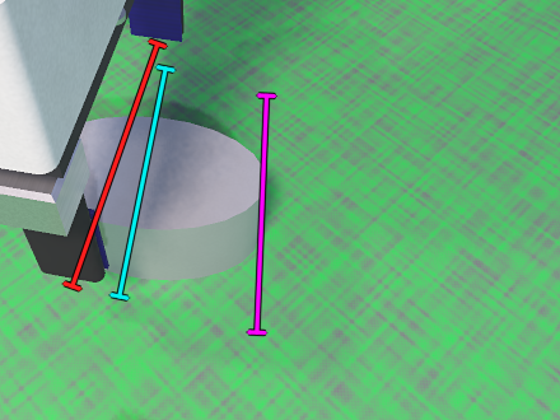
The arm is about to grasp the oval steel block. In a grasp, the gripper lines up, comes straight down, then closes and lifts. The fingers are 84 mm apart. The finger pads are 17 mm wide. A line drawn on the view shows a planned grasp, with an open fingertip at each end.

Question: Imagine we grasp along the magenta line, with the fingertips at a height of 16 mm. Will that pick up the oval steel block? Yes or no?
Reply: No
